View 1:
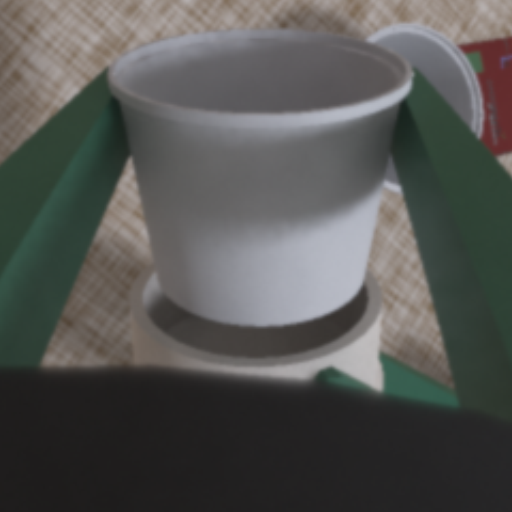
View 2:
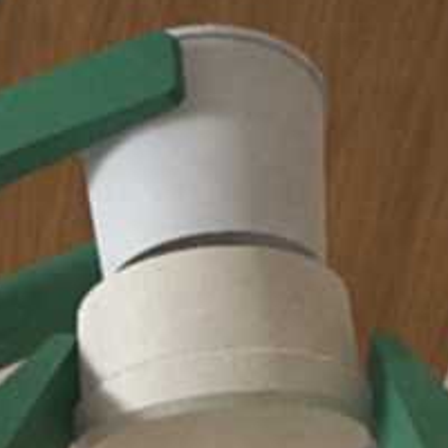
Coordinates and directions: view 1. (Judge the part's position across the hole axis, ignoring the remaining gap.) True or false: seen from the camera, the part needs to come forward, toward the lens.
True
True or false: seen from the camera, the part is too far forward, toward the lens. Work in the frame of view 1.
False
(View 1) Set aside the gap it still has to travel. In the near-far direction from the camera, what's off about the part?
It's too far from the camera.
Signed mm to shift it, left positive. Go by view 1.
0.9 mm
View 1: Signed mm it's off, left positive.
-0.9 mm
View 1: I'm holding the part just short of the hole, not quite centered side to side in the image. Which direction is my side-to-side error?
Rightward.
